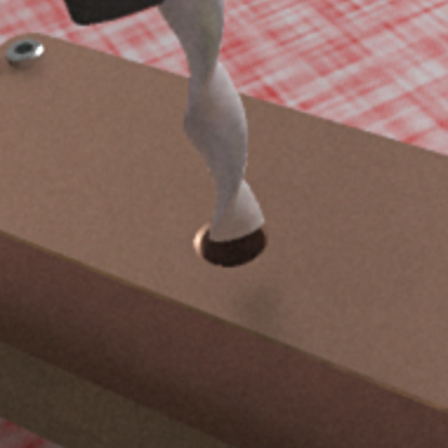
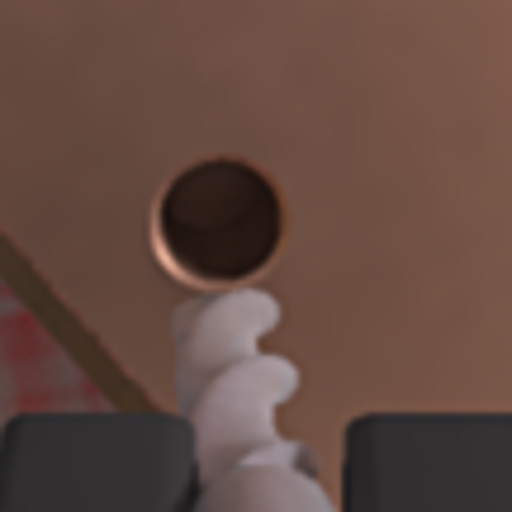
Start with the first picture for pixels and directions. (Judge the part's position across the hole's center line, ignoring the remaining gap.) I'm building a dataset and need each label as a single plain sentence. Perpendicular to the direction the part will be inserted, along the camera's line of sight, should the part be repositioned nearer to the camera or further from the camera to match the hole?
It should be repositioned further from the camera.

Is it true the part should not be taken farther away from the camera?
No

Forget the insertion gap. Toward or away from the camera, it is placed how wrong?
Too much toward the camera

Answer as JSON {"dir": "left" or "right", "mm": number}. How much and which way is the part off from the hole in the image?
{"dir": "right", "mm": 0.7}

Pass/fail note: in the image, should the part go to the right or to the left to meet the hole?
To the left
